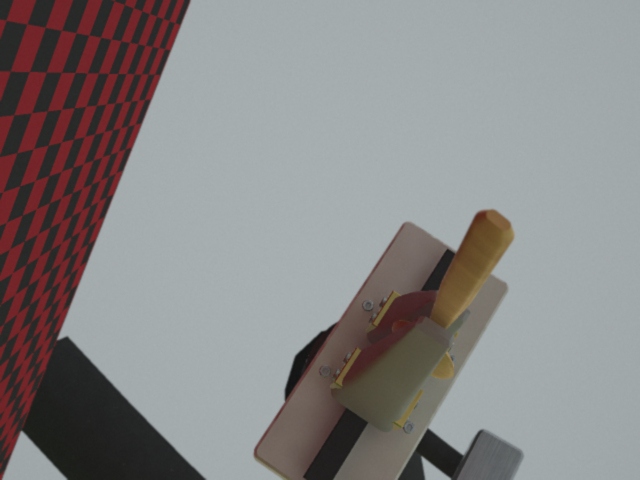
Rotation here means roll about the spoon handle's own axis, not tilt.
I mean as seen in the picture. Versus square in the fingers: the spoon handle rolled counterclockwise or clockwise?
clockwise
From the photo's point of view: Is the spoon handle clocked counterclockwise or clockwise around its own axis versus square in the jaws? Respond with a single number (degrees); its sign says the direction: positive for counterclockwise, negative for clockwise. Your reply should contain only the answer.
-9
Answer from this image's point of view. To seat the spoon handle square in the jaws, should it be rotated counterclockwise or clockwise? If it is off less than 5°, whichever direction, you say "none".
counterclockwise
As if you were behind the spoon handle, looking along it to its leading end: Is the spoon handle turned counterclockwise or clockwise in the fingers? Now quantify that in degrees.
counterclockwise, 9°
